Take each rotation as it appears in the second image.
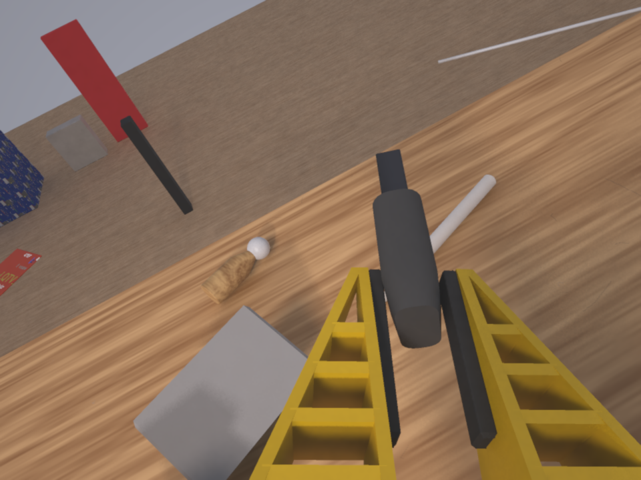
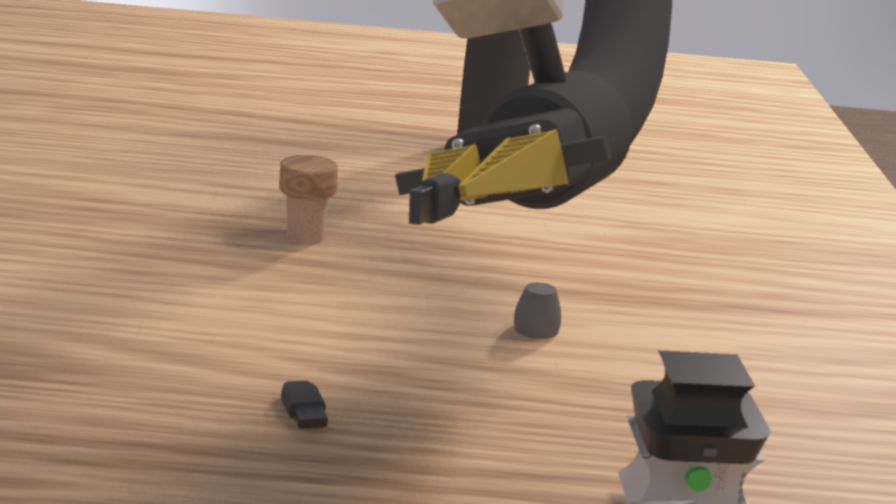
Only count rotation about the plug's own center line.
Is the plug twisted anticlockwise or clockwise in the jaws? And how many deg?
clockwise, 16°

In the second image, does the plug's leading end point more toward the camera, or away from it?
toward
